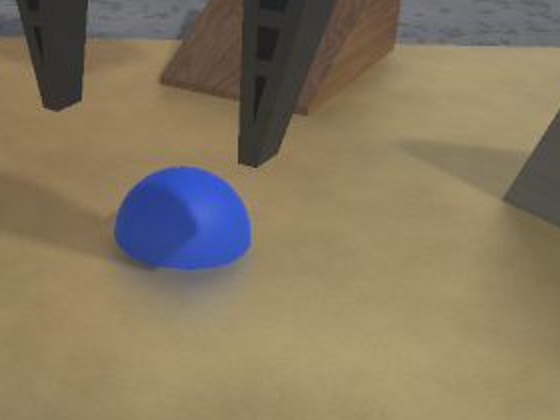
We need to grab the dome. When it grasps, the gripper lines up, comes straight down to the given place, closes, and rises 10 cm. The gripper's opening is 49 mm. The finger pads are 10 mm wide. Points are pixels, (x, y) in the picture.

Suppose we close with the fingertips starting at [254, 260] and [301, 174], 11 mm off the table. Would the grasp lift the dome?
No
